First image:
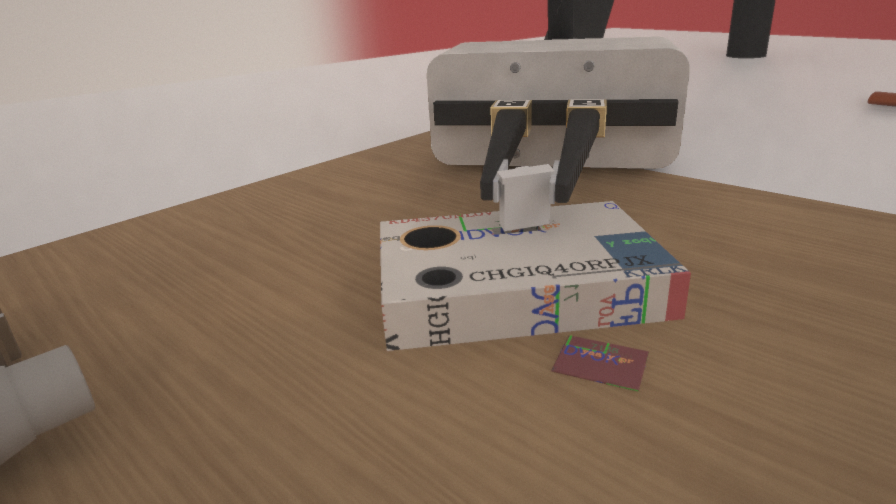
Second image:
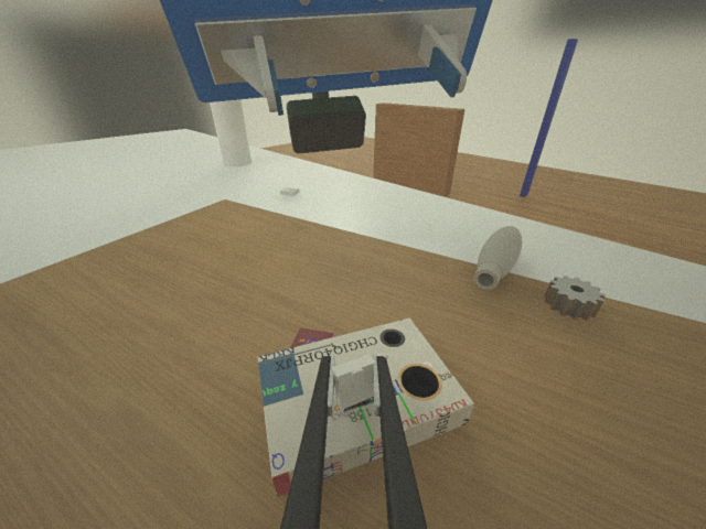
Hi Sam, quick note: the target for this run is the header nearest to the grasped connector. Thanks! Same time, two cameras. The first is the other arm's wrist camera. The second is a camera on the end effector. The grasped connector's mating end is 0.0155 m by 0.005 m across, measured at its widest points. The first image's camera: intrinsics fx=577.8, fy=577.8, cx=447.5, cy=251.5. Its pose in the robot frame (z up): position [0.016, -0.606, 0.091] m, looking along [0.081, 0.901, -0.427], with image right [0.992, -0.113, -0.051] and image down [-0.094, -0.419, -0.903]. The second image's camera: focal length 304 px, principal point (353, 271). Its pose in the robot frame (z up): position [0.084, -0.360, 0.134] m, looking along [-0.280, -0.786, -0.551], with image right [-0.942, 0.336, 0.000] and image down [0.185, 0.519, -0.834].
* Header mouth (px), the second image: (361, 399)

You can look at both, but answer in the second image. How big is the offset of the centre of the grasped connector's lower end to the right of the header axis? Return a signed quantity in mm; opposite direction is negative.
-2.6

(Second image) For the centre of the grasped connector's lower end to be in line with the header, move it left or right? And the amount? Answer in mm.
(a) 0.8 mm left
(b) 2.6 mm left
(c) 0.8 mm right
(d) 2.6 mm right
d
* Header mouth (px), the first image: (516, 229)
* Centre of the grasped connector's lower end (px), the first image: (524, 224)
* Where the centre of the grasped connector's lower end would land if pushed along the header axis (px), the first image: (524, 228)
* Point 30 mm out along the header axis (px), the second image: (362, 352)
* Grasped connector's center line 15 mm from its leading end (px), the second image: (354, 372)
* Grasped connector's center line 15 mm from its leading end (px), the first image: (525, 183)

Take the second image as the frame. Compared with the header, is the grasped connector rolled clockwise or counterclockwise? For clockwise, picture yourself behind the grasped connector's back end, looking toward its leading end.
Counterclockwise

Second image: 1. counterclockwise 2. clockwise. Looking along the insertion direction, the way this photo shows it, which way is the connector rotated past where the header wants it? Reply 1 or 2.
1

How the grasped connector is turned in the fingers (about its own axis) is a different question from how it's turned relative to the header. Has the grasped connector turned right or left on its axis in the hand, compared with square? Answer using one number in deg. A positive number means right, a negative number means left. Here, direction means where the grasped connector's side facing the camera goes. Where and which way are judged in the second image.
26

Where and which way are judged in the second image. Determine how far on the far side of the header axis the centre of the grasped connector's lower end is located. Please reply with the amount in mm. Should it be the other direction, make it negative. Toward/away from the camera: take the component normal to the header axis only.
-0.7
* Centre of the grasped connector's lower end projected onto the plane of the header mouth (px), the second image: (355, 401)
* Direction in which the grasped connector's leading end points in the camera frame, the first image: [0.05, 0.84, 0.54]

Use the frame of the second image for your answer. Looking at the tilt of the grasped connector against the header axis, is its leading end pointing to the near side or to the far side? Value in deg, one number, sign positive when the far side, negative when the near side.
-7
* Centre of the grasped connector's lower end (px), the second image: (355, 399)

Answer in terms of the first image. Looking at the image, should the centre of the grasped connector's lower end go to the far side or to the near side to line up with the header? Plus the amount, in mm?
Near side, 0.4 mm

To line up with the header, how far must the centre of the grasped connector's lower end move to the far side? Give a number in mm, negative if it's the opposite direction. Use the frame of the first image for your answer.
-0.4
